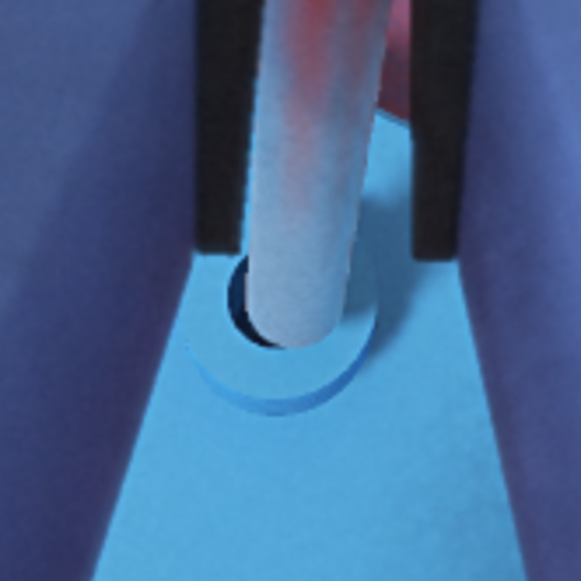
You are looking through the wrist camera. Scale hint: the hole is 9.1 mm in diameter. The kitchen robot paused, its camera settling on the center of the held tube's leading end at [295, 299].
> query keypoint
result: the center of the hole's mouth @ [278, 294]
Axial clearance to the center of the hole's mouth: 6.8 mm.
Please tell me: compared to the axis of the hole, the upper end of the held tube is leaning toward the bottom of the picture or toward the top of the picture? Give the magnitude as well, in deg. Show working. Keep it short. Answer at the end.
Tip at [295, 299]
30 mm back along its center line: [313, 134]
If it were straight, that would be at [290, 188]
The difference has a component of 55.5 px toward the top of the picture
At about 13.94 px/mm, that's 55.5 / 13.94 = 4.0 mm
Its upper end leans asin(4.0 / 30) = 8° that way, so its tip points toward the bottom of the picture
Answer: up, 8°

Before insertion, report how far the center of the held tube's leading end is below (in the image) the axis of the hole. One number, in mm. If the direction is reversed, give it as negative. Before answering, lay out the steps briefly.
Tip at [295, 299], hole at [278, 294]
Gap along the axis ≈ 6.8 mm
Pushed straight in, it lands at [296, 319]
Its miss has a component of 24.1 px toward the bottom of the picture
Scale that way ≈ 11.8 px/mm
Offset = 24.1 / 11.8 = 2.0 mm
Answer: 2.0

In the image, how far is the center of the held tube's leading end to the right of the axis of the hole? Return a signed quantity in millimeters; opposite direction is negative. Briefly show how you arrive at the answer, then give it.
Tip at [295, 299], hole at [278, 294]
Gap along the axis ≈ 6.8 mm
Pushed straight in, it lands at [296, 319]
Its miss has a component of 18.5 px to the right
Scale that way ≈ 11.48 px/mm
Offset = 18.5 / 11.48 = 1.6 mm
Answer: 1.6

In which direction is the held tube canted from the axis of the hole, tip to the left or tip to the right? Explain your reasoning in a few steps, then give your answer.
Tip at [295, 299]
30 mm back along its center line: [313, 134]
If it were straight, that would be at [290, 188]
The difference has a component of 20.4 px to the right
At about 14.16 px/mm, that's 20.4 / 14.16 = 1.4 mm
Its upper end leans asin(1.4 / 30) = 3° that way, so its tip points to the left
Answer: left
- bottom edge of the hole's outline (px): [276, 348]
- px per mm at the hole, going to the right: 11.4
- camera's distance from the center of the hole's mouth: 16.8 cm
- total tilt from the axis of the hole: 8°
